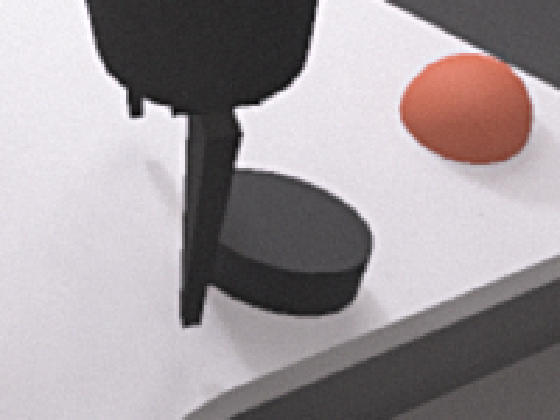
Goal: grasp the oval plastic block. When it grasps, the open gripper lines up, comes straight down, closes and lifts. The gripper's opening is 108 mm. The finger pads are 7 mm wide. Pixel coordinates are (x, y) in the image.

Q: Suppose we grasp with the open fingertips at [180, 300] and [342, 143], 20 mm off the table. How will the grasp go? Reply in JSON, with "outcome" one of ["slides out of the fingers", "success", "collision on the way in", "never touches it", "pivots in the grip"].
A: {"outcome": "success"}
